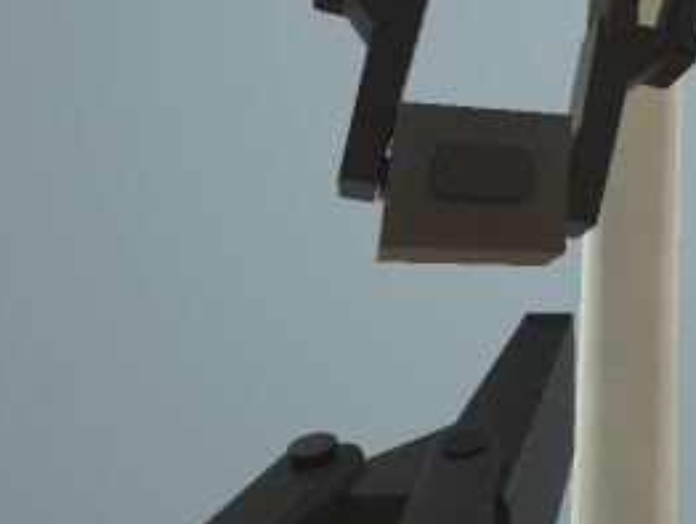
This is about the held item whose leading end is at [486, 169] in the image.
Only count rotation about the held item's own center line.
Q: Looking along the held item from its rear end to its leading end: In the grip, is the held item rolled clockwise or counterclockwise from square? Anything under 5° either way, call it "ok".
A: clockwise
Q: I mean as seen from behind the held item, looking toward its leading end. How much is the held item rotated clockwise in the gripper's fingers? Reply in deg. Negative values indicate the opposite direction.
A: 8
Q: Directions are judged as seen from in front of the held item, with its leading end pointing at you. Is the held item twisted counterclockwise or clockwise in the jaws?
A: counterclockwise
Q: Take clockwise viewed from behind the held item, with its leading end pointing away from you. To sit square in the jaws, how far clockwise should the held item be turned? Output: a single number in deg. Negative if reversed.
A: -8
